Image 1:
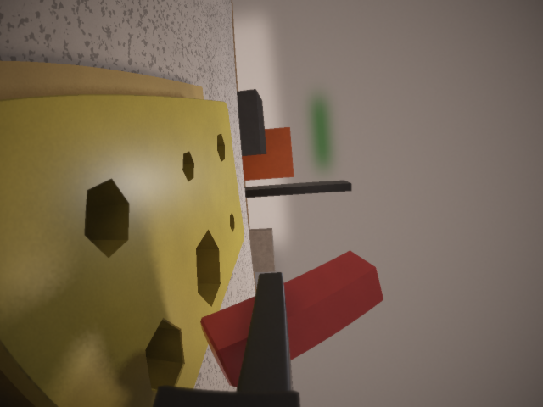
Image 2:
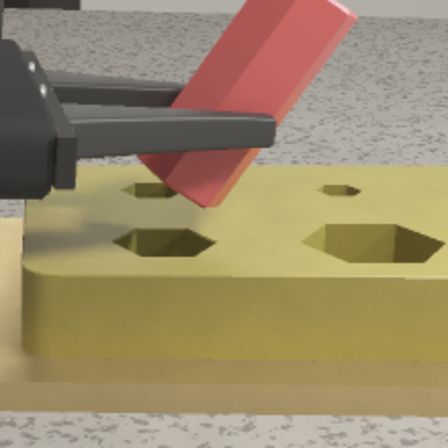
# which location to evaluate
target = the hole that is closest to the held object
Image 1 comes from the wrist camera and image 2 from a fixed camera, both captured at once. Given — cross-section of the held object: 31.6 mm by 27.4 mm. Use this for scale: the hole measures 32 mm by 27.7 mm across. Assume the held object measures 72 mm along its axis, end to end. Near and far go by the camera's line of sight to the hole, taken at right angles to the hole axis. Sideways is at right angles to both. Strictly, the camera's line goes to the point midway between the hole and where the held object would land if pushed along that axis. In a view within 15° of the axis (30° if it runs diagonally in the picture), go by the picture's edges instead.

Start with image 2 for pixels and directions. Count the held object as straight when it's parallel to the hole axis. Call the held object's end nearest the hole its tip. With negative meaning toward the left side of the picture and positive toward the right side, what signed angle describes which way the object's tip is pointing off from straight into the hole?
-34°

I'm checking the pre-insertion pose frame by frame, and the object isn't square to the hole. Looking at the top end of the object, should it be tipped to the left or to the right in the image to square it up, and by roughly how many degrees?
To the left, about 34°

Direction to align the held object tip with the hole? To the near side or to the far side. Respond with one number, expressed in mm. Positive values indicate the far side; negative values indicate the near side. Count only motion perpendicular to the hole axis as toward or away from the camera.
-1.2

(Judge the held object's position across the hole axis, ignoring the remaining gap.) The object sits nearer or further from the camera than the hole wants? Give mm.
Further, 1.2 mm.

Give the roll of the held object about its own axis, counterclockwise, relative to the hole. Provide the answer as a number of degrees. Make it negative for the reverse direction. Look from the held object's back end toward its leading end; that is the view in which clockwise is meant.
+6

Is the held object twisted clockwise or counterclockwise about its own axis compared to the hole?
Counterclockwise

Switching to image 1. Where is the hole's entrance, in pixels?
[167, 358]

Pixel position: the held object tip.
[215, 355]

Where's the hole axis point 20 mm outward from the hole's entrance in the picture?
[217, 364]

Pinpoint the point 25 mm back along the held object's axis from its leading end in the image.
[274, 328]

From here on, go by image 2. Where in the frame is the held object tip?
[176, 183]

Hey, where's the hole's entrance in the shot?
[164, 241]

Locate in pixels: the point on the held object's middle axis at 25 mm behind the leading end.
[223, 117]

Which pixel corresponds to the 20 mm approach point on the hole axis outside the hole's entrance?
[165, 180]

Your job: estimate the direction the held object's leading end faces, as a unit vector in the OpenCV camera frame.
[-0.54, 0.80, 0.26]

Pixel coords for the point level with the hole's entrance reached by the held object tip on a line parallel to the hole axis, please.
[174, 240]

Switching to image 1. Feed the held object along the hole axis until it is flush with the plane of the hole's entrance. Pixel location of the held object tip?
[169, 350]
